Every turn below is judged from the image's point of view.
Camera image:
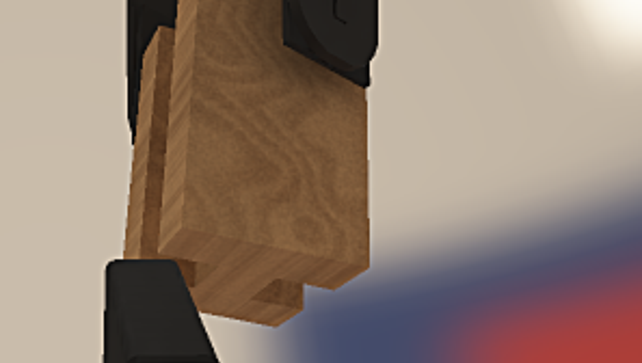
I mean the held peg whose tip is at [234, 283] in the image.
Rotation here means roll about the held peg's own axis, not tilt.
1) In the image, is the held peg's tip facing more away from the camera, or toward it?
Toward
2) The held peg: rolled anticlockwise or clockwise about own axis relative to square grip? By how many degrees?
19 degrees anticlockwise
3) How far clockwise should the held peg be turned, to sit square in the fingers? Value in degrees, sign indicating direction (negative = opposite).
19
